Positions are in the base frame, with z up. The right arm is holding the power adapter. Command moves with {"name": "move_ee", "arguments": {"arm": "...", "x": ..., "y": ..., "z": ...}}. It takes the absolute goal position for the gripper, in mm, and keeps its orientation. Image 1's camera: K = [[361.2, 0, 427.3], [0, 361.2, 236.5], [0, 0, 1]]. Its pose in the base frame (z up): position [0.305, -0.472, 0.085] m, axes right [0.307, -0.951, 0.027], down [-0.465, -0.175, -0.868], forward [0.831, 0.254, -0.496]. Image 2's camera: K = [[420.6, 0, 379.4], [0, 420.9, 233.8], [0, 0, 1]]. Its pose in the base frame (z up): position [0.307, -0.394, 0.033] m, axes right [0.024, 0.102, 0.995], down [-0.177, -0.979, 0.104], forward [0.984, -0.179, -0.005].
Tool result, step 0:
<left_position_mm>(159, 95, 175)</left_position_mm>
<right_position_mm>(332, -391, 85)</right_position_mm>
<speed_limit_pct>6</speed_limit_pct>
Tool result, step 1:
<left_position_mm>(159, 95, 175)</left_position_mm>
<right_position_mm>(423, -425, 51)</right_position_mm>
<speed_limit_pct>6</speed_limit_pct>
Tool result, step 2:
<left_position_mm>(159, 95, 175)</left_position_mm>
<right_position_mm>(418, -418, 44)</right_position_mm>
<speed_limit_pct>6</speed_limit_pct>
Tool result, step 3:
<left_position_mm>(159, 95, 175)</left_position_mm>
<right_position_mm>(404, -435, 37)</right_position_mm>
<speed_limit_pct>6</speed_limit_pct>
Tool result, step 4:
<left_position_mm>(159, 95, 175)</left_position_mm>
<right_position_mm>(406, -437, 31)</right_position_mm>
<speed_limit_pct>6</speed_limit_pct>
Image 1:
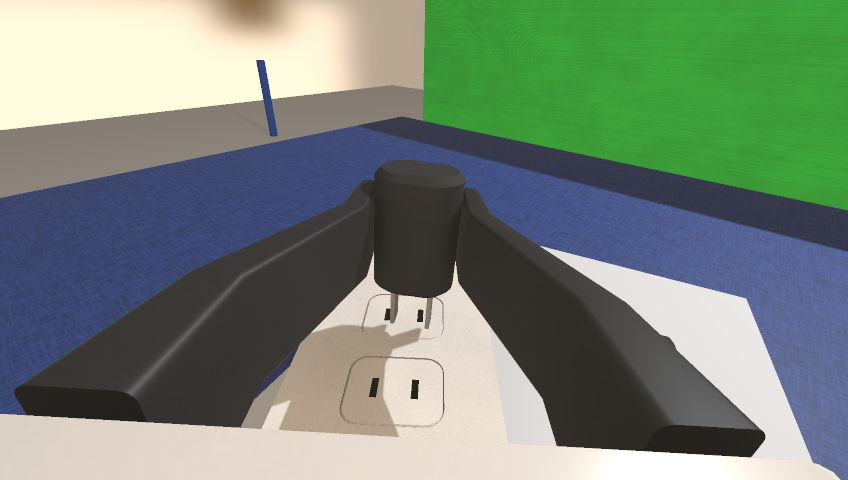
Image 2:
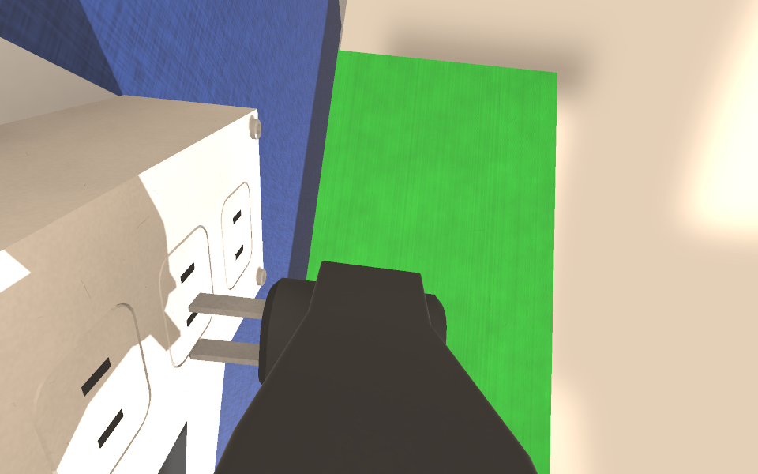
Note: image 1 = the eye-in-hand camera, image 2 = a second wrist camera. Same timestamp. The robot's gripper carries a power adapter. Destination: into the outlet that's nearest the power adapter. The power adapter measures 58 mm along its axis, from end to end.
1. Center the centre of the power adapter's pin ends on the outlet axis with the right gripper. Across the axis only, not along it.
{"name": "move_ee", "arguments": {"arm": "right", "x": 412, "y": -432, "z": 31}}
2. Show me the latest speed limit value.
6%
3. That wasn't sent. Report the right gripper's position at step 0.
(332, -391, 85)
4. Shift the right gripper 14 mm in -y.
{"name": "move_ee", "arguments": {"arm": "right", "x": 406, "y": -451, "z": 31}}
